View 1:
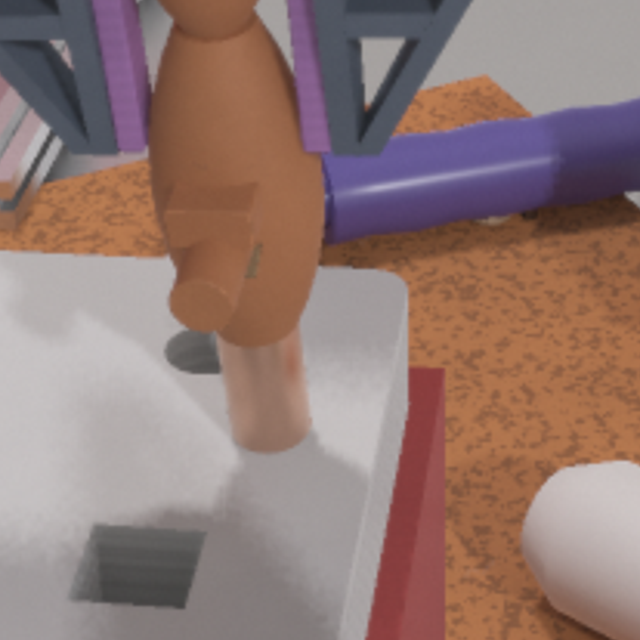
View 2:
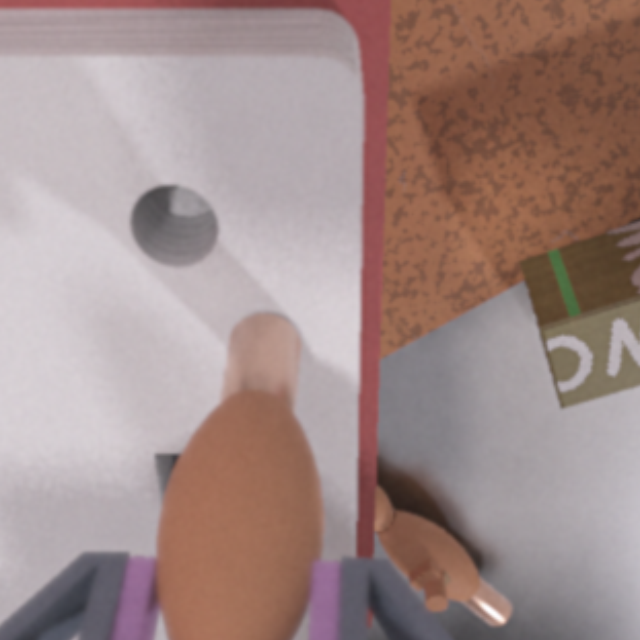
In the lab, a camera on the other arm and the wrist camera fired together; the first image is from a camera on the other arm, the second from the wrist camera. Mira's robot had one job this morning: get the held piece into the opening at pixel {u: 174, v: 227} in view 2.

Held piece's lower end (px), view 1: (271, 427)
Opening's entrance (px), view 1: (208, 349)
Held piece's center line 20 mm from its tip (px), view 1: (243, 230)
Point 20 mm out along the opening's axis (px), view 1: (193, 146)
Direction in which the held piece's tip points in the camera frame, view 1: [0.09, 0.76, 0.64]
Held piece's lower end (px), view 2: (265, 341)
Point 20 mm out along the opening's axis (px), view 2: (148, 349)
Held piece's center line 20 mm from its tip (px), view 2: (246, 490)
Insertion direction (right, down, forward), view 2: [-0.02, -0.67, 0.74]
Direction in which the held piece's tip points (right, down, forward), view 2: [0.02, -0.73, 0.68]
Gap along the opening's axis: 0.4 mm
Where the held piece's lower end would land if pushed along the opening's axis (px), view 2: (265, 339)
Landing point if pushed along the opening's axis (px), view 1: (271, 431)
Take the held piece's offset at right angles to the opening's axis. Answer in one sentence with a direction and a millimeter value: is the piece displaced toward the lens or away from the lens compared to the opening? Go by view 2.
It is displaced 9.6 mm away from the lens.
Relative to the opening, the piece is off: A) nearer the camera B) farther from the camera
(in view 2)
B
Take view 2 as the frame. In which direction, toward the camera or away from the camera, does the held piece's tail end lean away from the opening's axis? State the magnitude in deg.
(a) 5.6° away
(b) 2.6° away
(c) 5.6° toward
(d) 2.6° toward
a
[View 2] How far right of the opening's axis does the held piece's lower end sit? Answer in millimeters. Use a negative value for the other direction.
9.3
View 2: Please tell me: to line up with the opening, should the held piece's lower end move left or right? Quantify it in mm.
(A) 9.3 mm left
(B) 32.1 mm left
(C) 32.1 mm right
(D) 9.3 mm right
A
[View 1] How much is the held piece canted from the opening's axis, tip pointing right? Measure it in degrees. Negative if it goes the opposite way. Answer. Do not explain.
3.6
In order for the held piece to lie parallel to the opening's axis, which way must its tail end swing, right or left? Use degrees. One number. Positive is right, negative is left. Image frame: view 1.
3.6
